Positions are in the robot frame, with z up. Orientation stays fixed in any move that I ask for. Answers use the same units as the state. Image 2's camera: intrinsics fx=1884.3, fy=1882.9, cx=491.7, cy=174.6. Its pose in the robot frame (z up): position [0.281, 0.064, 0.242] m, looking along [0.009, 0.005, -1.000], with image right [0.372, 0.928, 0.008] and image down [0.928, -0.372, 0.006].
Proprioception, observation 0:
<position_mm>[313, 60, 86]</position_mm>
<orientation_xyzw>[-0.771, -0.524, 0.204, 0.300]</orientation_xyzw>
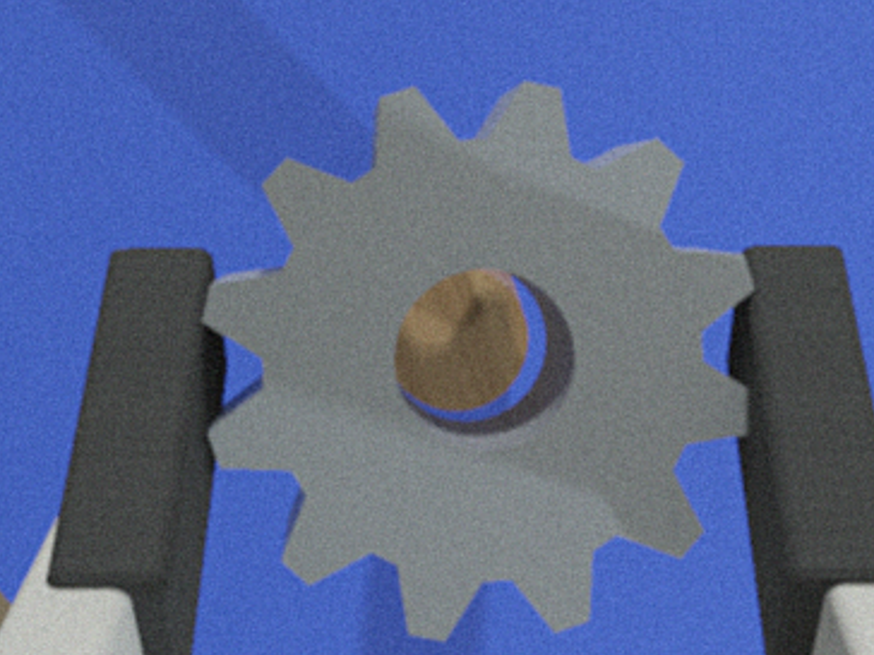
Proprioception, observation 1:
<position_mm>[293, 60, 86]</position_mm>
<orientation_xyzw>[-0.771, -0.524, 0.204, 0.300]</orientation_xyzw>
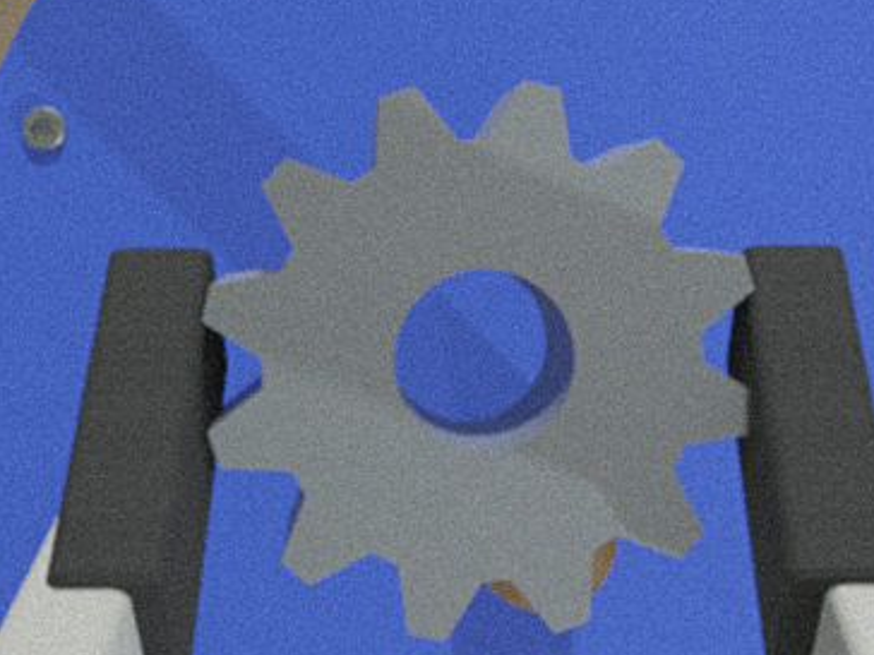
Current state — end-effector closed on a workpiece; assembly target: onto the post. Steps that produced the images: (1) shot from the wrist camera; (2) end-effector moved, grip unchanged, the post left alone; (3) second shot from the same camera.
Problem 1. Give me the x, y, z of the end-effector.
[293, 60, 86]
